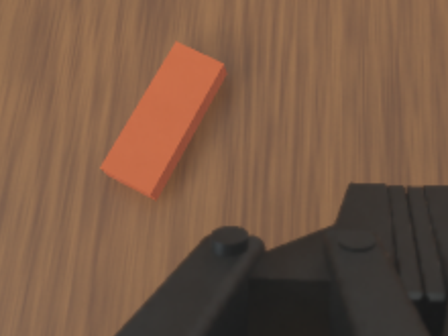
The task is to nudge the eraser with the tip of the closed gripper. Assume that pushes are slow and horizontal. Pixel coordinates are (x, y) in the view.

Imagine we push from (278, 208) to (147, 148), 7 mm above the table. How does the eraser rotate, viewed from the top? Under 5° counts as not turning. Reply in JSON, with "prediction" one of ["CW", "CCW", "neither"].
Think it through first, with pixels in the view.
In the view, it goes mostly left.
The center of mass is at (166, 118).
The push's line passes below the center of mass.
Pushing left, below the center of mass, turns it clockwise.
Answer: {"prediction": "CW"}
